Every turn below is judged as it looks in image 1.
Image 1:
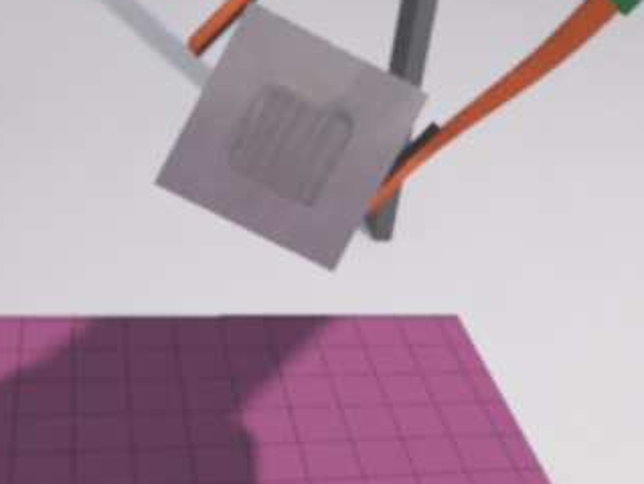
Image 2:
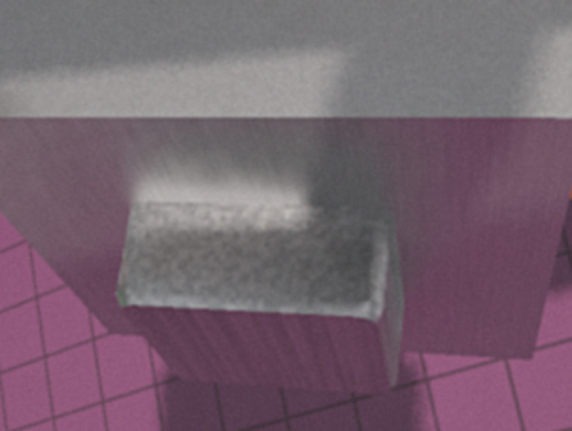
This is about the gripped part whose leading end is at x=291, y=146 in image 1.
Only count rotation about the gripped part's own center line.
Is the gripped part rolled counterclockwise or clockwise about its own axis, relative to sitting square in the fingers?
Counterclockwise

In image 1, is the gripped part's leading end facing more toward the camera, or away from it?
Toward

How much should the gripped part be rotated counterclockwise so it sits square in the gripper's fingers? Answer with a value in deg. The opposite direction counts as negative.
-17
